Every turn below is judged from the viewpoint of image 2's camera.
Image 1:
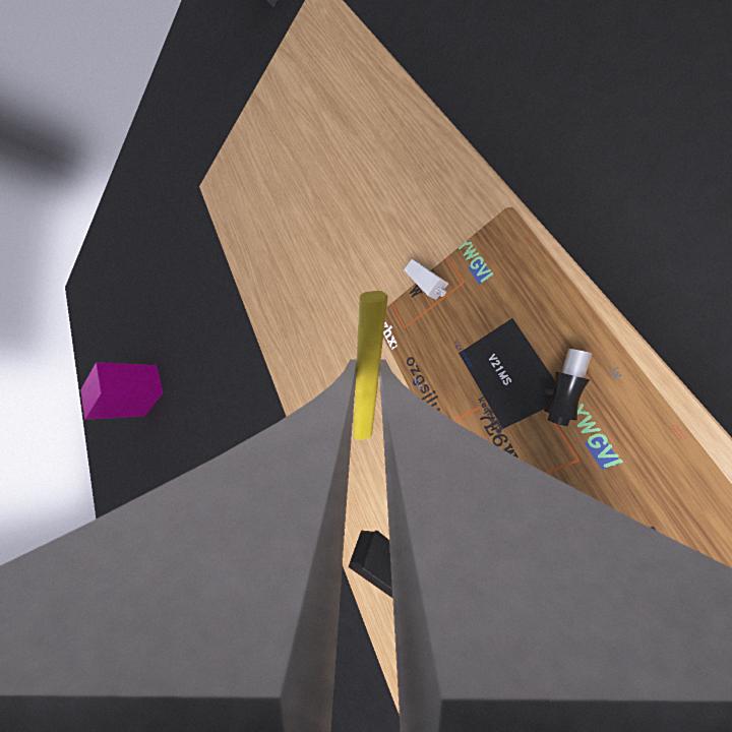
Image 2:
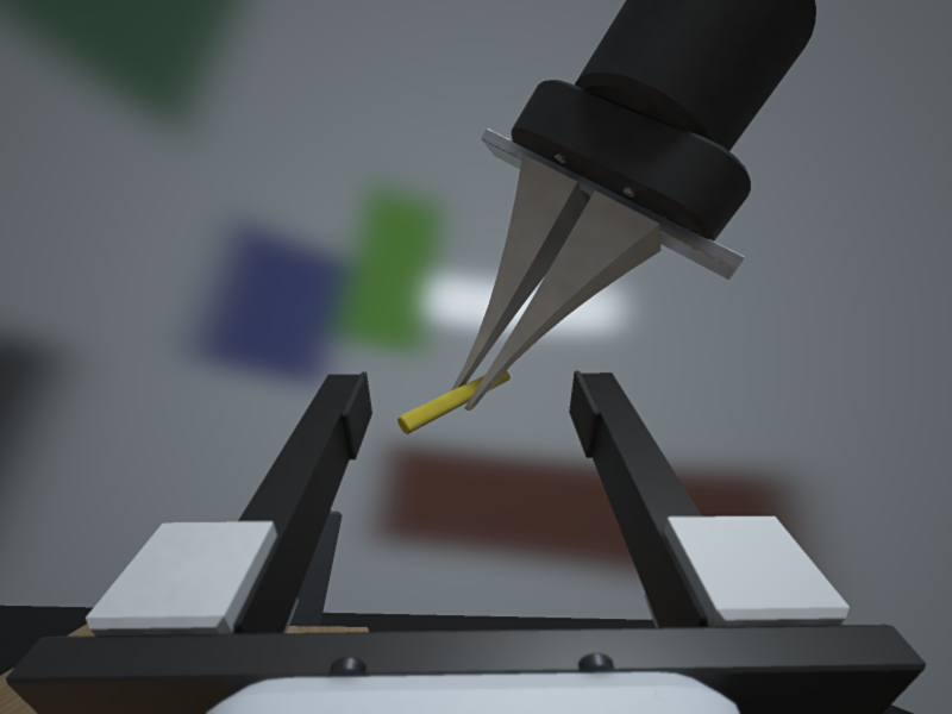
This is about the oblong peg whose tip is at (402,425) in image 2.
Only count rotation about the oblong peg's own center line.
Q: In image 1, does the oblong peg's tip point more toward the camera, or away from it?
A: Away
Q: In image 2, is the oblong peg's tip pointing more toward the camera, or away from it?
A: Toward
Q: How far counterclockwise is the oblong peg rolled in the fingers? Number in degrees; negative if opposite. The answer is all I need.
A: -18.2
